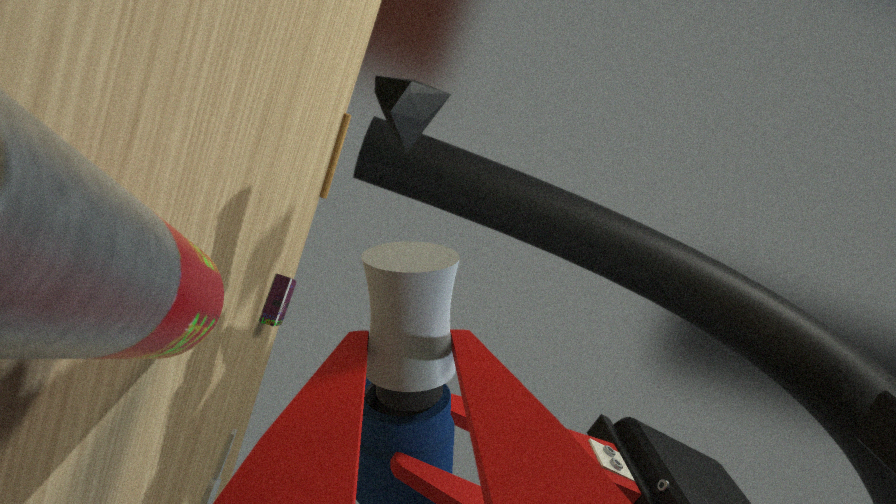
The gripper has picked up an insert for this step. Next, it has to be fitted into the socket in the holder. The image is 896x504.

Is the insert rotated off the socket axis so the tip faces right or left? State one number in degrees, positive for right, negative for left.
0.4
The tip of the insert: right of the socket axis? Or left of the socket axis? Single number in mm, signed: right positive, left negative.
2.4
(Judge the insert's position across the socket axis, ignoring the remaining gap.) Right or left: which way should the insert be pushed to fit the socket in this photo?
It should be pushed to the left.
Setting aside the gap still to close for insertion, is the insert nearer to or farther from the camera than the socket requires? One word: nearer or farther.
nearer
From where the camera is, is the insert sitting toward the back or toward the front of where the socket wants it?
front
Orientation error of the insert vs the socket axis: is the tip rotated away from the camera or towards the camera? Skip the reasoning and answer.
Towards
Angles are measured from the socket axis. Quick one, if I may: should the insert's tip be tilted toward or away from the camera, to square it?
Away
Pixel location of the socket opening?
(401, 393)
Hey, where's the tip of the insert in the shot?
(409, 393)
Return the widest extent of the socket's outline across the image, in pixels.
70
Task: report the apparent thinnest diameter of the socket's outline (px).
40
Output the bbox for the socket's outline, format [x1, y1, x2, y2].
[366, 375, 436, 414]
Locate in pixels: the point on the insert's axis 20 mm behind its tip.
(410, 333)
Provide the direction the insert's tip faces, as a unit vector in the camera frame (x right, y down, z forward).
[-0.03, 0.95, 0.31]
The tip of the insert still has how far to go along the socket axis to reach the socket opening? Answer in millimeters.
2.8 mm
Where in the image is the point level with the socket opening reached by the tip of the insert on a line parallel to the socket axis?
(409, 400)
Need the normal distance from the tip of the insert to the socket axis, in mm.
4.5
